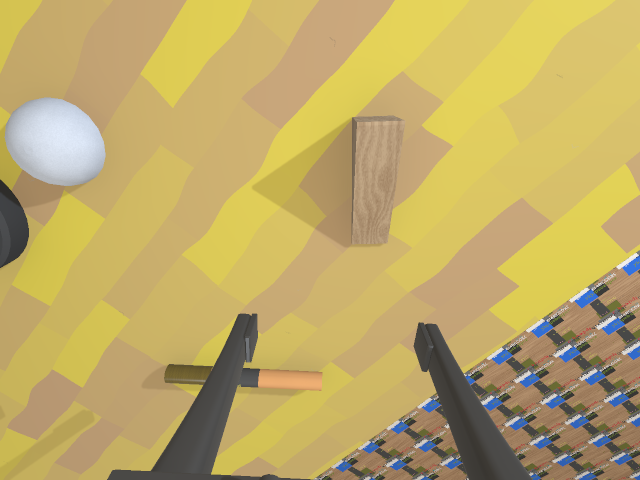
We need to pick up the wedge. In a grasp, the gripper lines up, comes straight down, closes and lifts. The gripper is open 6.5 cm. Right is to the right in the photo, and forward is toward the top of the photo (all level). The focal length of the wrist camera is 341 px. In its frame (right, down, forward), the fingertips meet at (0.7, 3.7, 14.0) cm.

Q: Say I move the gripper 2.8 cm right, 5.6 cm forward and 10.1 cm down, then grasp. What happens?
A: It's held firmly, and lifts cleanly.

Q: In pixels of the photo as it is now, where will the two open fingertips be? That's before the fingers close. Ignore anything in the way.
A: (326, 147) and (432, 153)

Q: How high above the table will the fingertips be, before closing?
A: 2.6 cm

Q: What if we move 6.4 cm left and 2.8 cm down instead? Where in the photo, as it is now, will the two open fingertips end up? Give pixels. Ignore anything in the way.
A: (136, 288) and (270, 295)

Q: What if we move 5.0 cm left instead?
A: (136, 324) and (293, 332)

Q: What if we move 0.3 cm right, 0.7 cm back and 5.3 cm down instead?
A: (281, 275) and (397, 282)

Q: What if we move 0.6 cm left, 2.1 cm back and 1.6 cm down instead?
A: (254, 339) and (390, 346)

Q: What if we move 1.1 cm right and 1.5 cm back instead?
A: (285, 354) and (437, 362)

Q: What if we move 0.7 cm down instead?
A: (260, 315) and (411, 323)

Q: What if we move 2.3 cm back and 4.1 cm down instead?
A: (274, 312) and (393, 318)

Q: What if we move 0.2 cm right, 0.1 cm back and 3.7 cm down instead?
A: (274, 282) and (401, 289)
